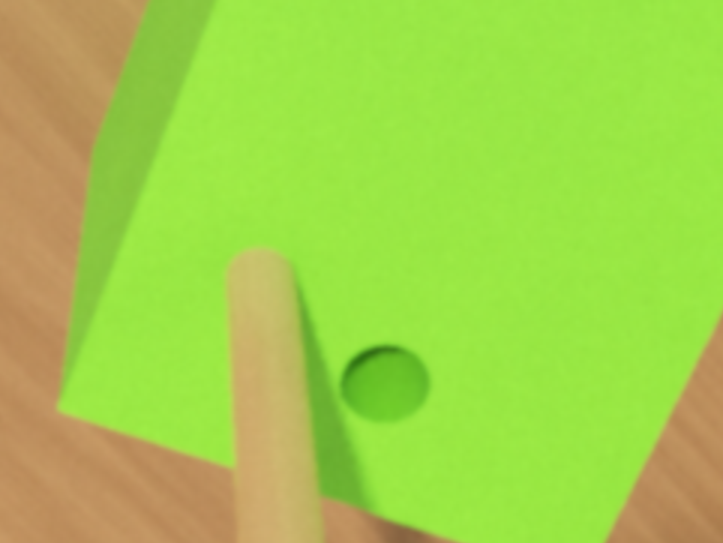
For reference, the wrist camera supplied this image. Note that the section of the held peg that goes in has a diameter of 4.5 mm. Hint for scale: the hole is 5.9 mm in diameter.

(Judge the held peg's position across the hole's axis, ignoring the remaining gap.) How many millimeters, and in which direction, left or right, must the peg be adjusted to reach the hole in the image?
7.4 mm, right

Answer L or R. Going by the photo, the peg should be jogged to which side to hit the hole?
R

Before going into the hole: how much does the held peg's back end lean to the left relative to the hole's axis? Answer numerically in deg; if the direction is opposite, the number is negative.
-1.2

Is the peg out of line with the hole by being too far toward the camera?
Yes

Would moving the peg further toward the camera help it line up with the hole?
No

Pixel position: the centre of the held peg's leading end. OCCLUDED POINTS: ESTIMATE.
x=259, y=278

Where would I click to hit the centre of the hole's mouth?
x=385, y=384

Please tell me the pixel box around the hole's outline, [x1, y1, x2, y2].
[339, 344, 430, 423]

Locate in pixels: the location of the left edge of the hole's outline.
x=339, y=387

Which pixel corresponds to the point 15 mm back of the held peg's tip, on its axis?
x=269, y=395

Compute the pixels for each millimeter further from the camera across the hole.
13.4

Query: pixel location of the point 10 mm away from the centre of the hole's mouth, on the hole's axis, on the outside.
x=395, y=463

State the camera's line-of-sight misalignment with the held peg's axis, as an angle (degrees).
26.7°

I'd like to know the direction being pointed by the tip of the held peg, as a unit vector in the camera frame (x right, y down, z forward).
[0.04, -0.39, 0.92]

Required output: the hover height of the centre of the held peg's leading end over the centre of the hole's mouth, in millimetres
1.6 mm

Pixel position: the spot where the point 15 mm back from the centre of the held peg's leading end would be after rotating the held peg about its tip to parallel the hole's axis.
x=263, y=394

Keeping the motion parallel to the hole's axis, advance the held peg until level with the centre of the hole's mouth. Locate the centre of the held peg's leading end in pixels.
x=259, y=267
